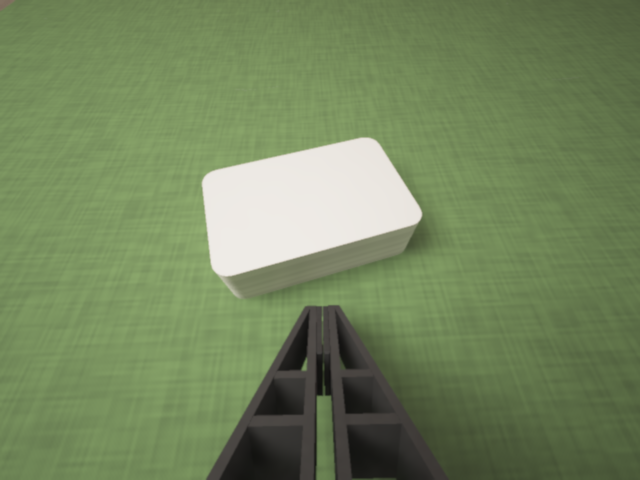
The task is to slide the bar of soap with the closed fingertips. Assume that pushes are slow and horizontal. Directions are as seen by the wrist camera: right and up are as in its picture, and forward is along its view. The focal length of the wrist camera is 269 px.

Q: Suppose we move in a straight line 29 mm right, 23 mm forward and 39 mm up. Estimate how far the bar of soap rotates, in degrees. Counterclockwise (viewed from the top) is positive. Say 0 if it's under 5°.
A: 21

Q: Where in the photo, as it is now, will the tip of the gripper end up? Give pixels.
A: (389, 216)

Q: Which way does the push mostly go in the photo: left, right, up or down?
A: up

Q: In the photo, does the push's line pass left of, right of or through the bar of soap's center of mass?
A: Right of it

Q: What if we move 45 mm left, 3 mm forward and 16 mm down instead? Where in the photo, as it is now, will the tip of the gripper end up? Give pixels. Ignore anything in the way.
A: (194, 368)

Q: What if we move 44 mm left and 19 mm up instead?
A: (192, 269)
